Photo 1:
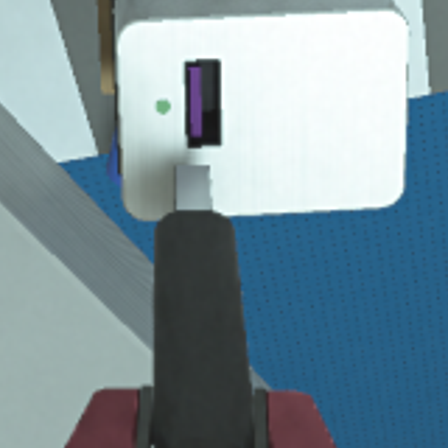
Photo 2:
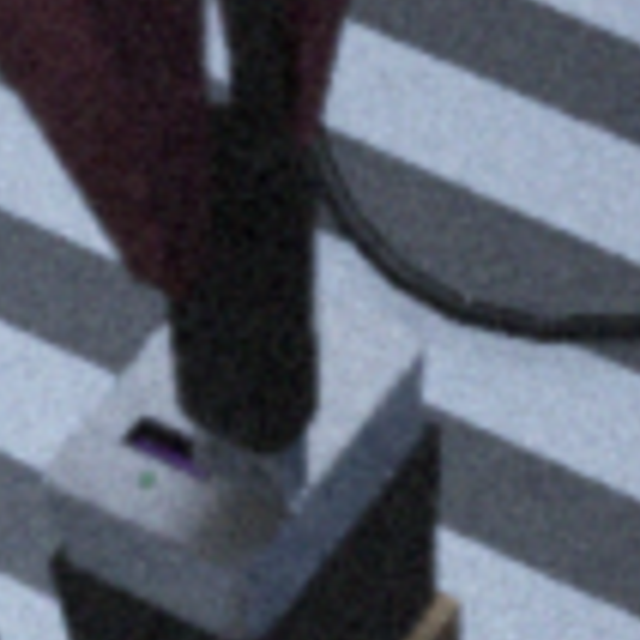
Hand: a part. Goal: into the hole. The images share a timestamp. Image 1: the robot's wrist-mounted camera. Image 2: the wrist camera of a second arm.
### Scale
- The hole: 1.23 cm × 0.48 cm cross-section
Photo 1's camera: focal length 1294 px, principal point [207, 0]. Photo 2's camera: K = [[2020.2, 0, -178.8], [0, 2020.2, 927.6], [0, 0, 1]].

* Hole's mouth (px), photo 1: [203, 103]
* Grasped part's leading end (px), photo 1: [191, 205]
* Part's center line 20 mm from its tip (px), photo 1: [195, 297]
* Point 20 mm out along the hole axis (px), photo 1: [216, 173]
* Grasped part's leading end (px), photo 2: [251, 476]
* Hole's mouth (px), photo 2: [174, 447]
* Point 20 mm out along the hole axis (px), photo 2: [155, 321]
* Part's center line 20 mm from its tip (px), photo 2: [243, 356]
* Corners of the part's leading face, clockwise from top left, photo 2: [218, 437], [310, 486], [285, 516], [193, 467]
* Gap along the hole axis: 4.4 mm
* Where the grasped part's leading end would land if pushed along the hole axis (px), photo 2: [254, 502]
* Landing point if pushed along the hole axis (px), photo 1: [188, 189]

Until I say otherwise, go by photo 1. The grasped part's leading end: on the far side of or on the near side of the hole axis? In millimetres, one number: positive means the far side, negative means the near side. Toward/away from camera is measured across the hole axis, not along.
11.7

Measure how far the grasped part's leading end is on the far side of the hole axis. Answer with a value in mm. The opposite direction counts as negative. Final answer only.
11.7

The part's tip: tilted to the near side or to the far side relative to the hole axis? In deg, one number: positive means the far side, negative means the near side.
-3

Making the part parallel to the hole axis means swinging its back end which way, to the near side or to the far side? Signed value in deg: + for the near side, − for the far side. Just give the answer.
3

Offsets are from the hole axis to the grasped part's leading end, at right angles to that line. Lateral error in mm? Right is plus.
-3.6 mm

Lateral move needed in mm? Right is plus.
3.6 mm
